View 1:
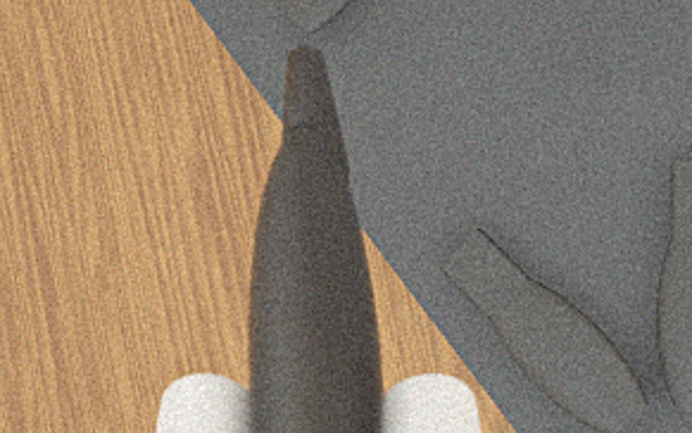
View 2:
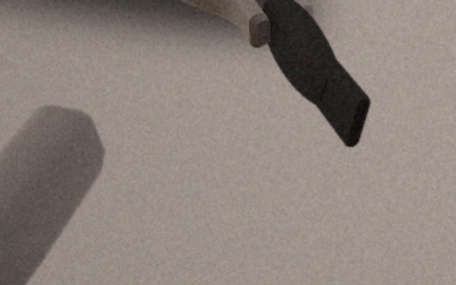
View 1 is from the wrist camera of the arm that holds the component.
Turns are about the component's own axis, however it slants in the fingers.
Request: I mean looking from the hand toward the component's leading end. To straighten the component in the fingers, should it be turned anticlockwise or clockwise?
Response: Clockwise
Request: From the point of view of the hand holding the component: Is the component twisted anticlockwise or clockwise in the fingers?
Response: Anticlockwise
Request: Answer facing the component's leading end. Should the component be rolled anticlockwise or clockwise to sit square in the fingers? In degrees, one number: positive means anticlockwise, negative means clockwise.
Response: 13
